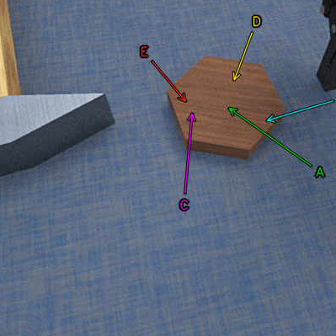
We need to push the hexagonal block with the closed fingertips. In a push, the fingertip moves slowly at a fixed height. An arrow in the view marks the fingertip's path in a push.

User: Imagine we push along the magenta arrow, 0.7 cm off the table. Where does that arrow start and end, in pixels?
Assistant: From [185, 193] to [192, 113]

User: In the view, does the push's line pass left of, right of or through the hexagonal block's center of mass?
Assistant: Left of it

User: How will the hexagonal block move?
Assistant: It slides, and turns clockwise by about 25° (seen from above).
